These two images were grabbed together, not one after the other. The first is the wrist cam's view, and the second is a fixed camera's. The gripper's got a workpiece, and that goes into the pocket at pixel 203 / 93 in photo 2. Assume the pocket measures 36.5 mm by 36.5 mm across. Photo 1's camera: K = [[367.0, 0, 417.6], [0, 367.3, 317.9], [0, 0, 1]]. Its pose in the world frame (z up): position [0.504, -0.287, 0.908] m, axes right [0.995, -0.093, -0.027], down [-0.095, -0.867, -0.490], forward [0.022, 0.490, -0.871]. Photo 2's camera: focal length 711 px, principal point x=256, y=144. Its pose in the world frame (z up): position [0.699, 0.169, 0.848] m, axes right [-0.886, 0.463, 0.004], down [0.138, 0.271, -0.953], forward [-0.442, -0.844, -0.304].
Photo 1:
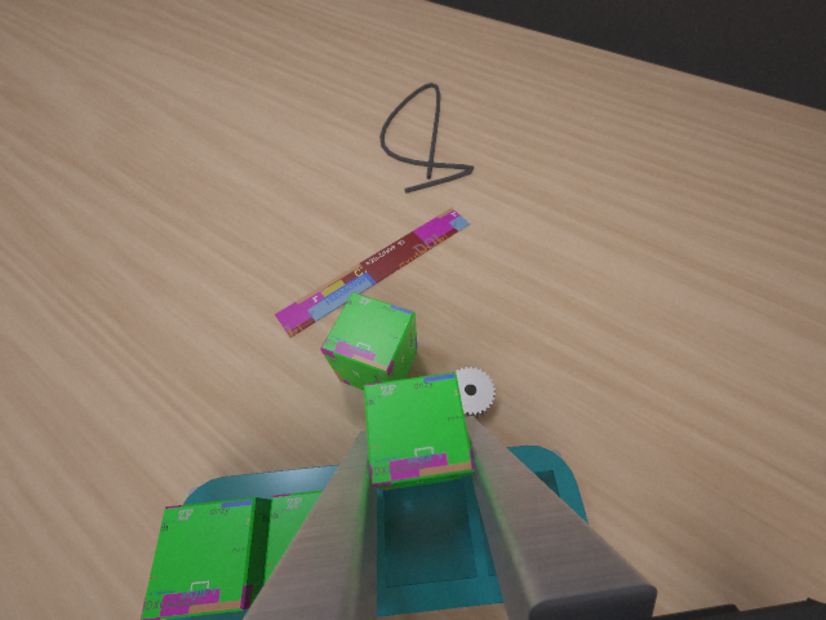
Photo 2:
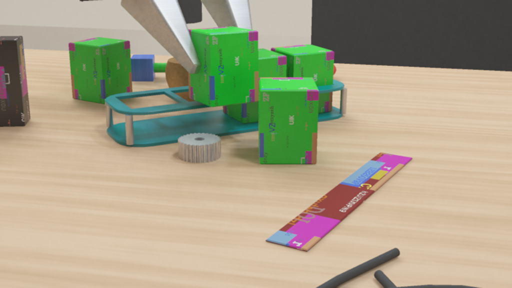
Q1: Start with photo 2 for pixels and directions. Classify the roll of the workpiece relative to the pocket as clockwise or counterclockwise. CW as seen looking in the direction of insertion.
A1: counterclockwise
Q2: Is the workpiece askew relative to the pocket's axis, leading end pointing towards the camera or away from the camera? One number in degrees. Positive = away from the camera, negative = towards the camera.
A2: -3
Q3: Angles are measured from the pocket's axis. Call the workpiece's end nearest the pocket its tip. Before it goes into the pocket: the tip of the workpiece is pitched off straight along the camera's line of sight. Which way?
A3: Toward the lens
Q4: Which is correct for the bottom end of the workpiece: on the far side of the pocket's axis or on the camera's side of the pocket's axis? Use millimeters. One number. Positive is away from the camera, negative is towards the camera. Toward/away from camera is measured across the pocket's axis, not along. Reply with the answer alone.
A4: -32.1
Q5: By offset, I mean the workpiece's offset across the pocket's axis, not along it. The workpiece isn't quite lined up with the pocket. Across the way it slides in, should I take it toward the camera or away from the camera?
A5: away
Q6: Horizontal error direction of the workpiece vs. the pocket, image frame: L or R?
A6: R
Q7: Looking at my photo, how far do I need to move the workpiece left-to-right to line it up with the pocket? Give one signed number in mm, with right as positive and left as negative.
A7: -14.1 mm
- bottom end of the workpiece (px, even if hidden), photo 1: x=419, y=443
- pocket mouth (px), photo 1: x=427, y=530
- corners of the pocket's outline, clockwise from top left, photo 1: x=382, y=487, x=463, y=479, x=477, y=577, x=386, y=587
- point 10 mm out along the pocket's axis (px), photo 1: x=427, y=530
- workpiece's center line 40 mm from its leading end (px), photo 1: x=416, y=428
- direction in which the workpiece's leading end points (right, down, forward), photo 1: [0.03, 0.44, 0.90]
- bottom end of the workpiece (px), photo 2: x=223, y=100
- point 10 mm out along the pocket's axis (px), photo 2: x=202, y=79
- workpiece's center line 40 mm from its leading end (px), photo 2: x=222, y=40
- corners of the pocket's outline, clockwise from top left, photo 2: x=169, y=90, x=215, y=85, x=237, y=96, x=189, y=101
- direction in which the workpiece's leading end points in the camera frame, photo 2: [0.01, 0.97, 0.26]
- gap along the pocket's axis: 2.9 mm
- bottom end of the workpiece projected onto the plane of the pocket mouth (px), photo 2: x=223, y=104
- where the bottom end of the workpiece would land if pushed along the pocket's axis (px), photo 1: x=420, y=444
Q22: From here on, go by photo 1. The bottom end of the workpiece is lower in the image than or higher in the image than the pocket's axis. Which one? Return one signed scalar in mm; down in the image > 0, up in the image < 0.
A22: -35.0
